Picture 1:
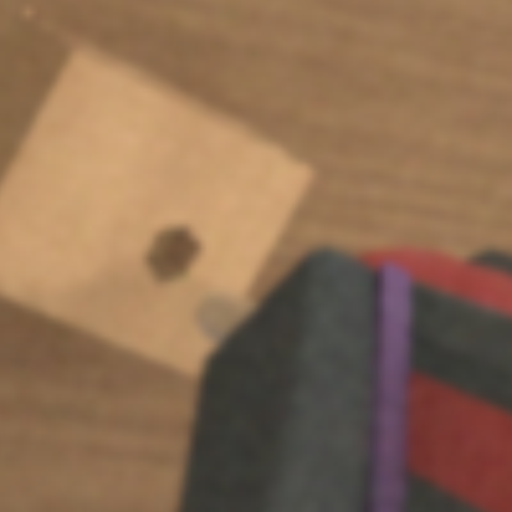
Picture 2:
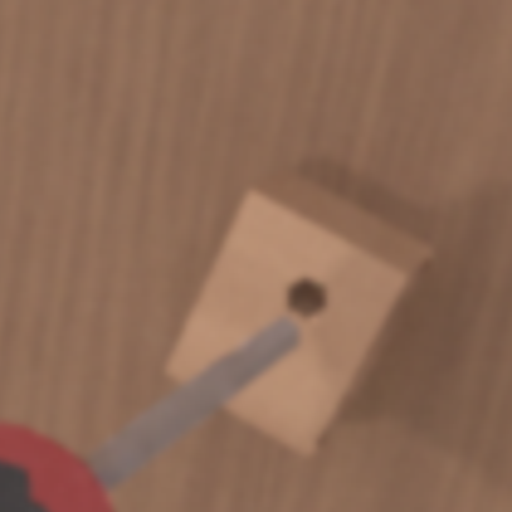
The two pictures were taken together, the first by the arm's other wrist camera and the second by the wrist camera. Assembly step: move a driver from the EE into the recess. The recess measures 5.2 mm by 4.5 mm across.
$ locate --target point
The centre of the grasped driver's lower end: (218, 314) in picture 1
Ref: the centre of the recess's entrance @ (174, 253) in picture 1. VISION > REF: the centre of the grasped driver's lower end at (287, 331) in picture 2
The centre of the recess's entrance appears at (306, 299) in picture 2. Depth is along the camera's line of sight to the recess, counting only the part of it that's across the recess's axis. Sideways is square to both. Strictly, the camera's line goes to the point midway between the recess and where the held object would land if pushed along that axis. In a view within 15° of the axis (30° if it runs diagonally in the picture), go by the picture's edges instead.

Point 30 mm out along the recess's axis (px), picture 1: (342, 396)
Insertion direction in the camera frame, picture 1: [-0.53, -0.40, 0.75]
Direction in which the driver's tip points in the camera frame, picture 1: [-0.39, -0.16, 0.91]
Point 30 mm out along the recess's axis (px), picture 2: (208, 380)
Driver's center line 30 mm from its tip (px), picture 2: (118, 458)
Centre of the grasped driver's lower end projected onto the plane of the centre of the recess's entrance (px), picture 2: (317, 305)
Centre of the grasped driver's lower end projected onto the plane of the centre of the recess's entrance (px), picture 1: (165, 269)
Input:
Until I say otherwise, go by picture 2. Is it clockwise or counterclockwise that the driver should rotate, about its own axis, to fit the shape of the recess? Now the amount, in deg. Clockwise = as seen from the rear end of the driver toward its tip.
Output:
Counterclockwise, 5.4°
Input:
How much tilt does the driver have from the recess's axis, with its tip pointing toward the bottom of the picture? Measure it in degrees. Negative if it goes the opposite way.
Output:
-11.4
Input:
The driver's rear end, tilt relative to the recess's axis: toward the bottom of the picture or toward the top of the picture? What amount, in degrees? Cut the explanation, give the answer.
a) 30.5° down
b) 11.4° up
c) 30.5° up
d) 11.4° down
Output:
d
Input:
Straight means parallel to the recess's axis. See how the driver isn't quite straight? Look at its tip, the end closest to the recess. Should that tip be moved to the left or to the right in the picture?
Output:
Left
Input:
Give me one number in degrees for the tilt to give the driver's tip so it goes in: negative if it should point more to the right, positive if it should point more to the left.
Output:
+13.5°
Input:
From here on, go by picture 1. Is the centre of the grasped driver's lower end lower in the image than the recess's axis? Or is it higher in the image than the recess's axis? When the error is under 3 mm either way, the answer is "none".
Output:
none
